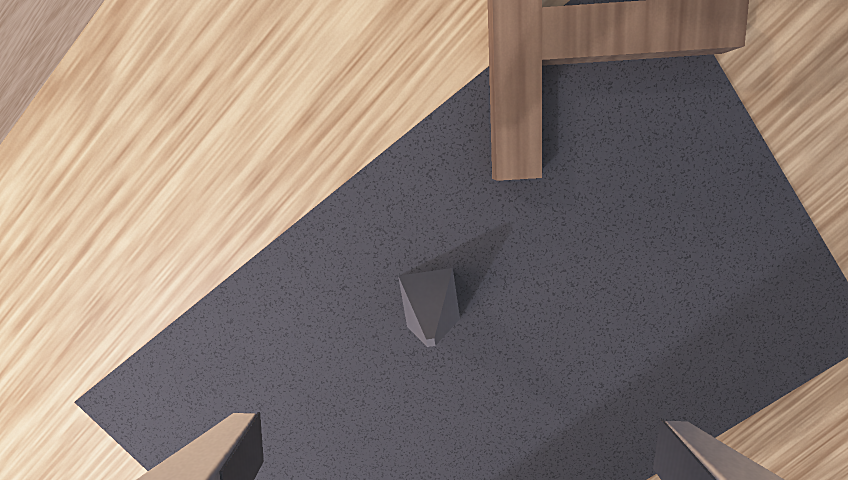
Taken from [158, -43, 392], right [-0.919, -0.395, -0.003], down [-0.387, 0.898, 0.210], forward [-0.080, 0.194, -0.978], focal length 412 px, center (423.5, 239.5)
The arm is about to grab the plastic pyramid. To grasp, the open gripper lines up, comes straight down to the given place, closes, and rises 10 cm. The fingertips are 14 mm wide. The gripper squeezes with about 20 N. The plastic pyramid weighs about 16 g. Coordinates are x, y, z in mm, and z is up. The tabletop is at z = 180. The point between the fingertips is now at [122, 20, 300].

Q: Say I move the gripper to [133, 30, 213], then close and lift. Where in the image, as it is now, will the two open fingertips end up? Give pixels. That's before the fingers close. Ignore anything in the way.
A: [306, 318] and [522, 322]

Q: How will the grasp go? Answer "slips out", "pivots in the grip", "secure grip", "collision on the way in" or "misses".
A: secure grip

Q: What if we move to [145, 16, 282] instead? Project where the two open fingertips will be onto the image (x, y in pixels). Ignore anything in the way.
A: [215, 357] and [560, 363]

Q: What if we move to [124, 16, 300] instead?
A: [258, 421] and [655, 428]

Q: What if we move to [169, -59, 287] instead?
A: [200, 65] and [620, 73]

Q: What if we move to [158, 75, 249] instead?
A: [179, 428] and [434, 433]

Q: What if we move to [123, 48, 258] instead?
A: [279, 420] and [552, 425]

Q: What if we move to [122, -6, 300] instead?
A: [296, 350] and [710, 357]
